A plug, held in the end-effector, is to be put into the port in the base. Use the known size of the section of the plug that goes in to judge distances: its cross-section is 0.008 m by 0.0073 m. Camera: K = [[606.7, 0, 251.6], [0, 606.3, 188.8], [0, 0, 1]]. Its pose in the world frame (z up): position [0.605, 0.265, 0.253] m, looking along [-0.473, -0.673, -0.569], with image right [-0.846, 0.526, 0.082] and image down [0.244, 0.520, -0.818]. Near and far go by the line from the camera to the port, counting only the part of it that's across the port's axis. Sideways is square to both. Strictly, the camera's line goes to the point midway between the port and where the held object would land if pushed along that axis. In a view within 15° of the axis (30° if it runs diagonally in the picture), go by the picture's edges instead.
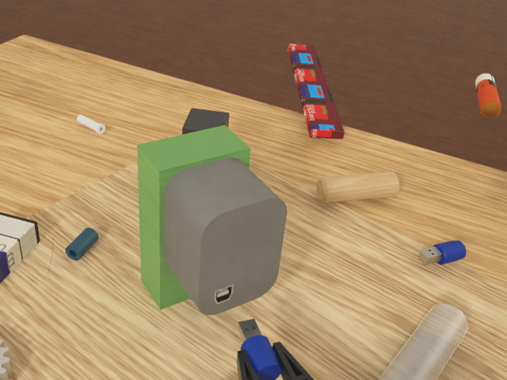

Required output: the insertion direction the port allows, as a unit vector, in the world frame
[0.00, -1.00, 0.00]

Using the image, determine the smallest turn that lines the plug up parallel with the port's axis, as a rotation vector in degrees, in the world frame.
[-1, 0, 12]

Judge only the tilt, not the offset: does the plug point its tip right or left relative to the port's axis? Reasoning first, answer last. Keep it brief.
Tip at [245, 325]
20 mm back along its center line: [260, 357]
If it were straight, that would be at [268, 355]
The difference has a component of 8.4 px left
At about 2.28 px/mm, that's 8.4 / 2.28 = 3.7 mm
Its tail end leans asin(3.7 / 20) = 11° that way, so its tip points right
So: right

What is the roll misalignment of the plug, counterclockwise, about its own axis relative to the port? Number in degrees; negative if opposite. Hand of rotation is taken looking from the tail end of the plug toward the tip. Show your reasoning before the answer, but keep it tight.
Across its tip, its midline runs from [237, 327] to [253, 323]
Matched to the port, that would run from [237, 327] to [253, 323]
So it's rolled about 0°
So: 0

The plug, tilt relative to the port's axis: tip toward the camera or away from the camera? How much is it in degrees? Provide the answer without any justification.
6° away

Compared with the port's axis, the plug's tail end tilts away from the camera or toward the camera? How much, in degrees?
6° toward

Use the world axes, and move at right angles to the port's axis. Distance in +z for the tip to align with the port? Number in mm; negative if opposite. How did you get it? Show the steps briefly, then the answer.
Move right ≈ 0.6 mm, along [-0.88, 0.00, 0.48]
Move away from the camera ≈ 0.1 mm, along [-0.48, 0.00, -0.88]
z: 0.6 × 0.48 + 0.1 × -0.88 = 0.2 mm
So: 0.2
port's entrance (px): [223, 294]
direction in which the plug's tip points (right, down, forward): [-0.33, -0.55, 0.76]
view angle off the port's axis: 53°
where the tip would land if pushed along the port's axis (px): [222, 295]
